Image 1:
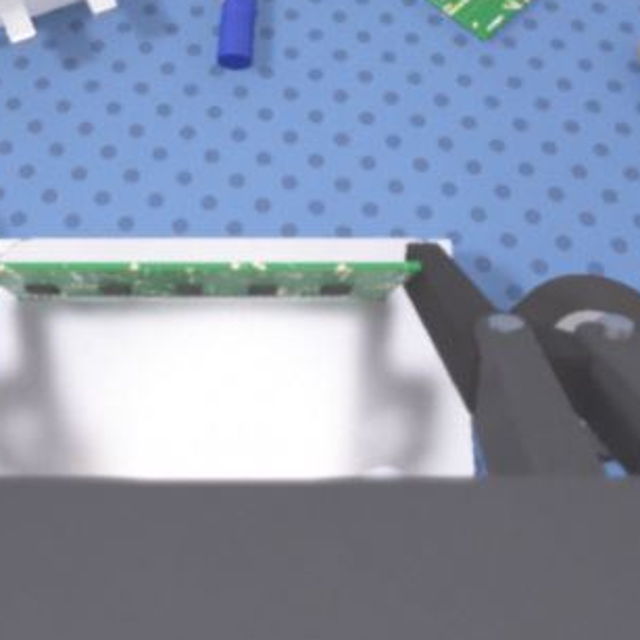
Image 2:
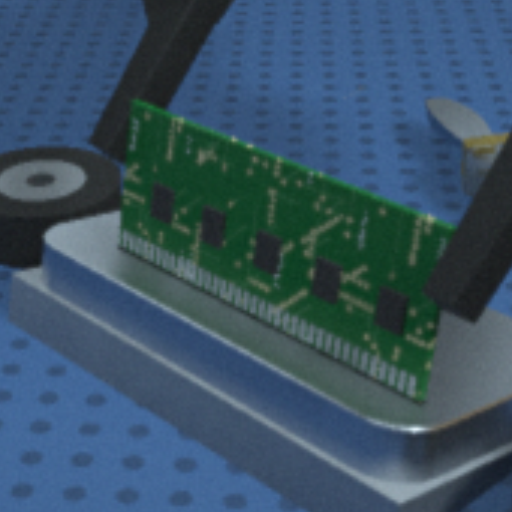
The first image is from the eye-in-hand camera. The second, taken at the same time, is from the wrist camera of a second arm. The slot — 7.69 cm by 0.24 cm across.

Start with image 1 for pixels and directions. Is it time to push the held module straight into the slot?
Yes. It's lined up and straight, so guide it straight in.
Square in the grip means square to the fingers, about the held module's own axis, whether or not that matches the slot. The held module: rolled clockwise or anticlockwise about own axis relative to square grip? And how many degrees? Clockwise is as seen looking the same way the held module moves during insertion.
0°
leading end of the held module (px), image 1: (201, 294)
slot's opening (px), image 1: (201, 294)
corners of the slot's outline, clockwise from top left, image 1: (22, 288), (381, 288), (381, 299), (21, 299)
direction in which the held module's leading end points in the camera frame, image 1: [0.00, 0.26, 0.96]
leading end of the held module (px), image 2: (255, 314)
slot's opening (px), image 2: (254, 316)
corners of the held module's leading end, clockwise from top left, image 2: (123, 248), (128, 246), (417, 395), (411, 398)
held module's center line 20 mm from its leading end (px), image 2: (268, 213)
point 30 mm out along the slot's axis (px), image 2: (275, 163)
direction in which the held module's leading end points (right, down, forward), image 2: [-0.08, 0.94, 0.33]
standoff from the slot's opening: 0.3 mm
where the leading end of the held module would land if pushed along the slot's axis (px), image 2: (254, 316)
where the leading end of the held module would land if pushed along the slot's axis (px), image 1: (201, 294)
